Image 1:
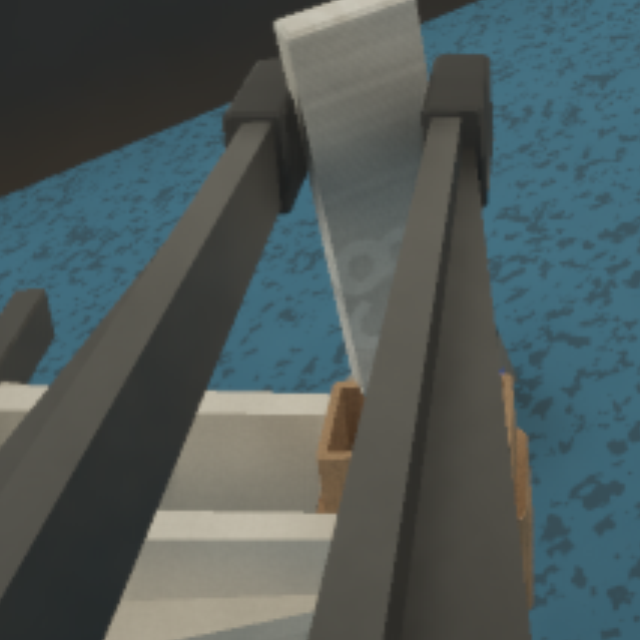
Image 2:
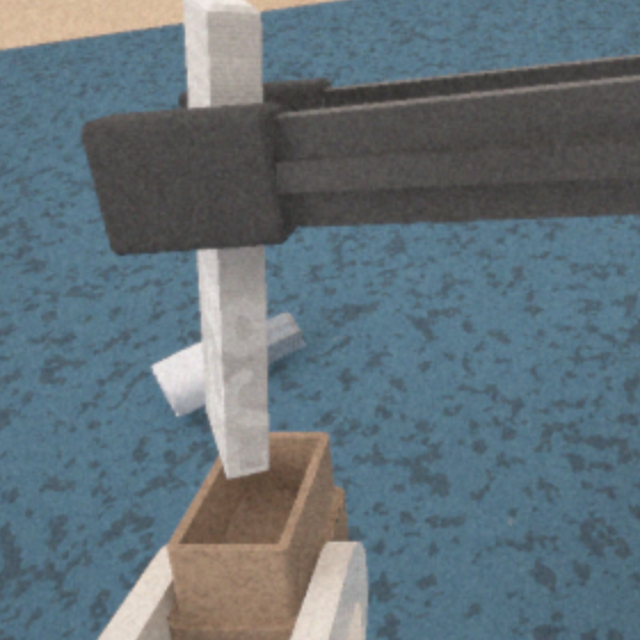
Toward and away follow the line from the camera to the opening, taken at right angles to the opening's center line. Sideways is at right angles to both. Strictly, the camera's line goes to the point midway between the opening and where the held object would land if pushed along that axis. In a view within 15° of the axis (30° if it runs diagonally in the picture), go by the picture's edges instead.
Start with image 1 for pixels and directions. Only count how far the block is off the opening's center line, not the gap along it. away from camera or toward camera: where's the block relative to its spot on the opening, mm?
away from camera, 2 mm

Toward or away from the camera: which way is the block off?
Away from the camera

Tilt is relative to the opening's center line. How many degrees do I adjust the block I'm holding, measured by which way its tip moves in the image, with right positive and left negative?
-3°

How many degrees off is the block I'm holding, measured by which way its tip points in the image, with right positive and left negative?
3°

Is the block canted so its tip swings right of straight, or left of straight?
Right

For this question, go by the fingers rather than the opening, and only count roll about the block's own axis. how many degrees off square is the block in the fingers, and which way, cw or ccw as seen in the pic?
29° ccw

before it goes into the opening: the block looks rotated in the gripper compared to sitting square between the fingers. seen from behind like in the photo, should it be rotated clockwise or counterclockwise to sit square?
clockwise

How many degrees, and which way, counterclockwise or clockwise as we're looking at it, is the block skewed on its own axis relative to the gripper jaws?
29 degrees counterclockwise

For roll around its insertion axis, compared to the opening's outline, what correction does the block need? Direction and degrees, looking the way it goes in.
Clockwise 28°

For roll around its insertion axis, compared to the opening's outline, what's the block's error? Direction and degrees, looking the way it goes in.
Counterclockwise 28°

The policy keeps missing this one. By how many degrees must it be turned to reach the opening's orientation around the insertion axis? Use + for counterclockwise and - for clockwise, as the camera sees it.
-28°

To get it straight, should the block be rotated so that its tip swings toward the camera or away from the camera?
Toward the camera

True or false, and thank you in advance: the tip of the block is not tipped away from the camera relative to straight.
False

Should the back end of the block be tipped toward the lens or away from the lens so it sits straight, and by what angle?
Away from the lens, 6°
